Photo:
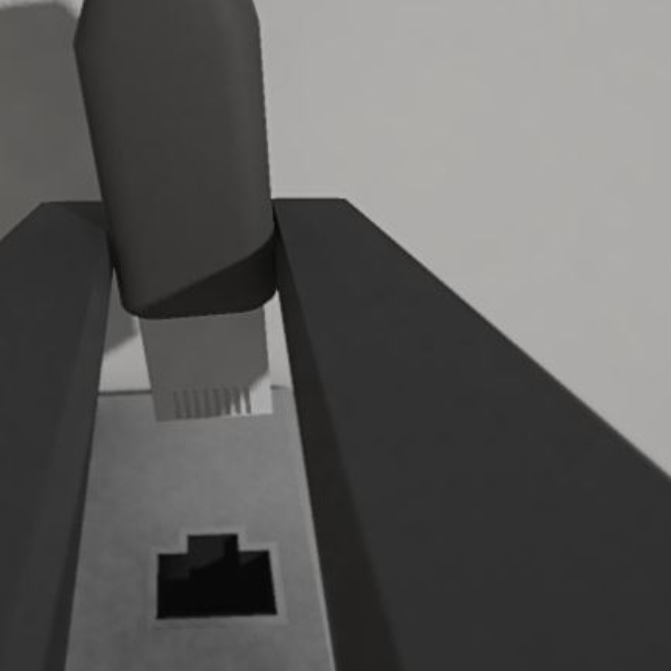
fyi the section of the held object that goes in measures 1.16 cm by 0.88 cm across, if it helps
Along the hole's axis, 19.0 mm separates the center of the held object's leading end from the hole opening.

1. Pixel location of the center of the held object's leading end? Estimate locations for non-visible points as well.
[213, 395]
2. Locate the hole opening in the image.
[215, 583]
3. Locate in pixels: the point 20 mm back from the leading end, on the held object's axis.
[192, 232]
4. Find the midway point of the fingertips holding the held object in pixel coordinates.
[192, 216]
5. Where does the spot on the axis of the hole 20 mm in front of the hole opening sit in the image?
[208, 448]
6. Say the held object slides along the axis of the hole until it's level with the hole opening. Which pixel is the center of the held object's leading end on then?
[218, 519]
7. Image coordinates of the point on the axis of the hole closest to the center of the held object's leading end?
[209, 455]
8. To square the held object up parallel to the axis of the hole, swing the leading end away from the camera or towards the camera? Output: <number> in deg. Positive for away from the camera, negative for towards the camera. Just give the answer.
0.0
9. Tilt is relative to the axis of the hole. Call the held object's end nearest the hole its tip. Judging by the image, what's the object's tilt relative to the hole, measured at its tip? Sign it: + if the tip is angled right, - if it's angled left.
3.6°
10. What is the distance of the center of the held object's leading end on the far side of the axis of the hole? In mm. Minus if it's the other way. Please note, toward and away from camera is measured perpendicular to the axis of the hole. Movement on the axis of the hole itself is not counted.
7.8
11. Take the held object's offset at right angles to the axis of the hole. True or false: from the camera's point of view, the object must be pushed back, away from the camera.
False
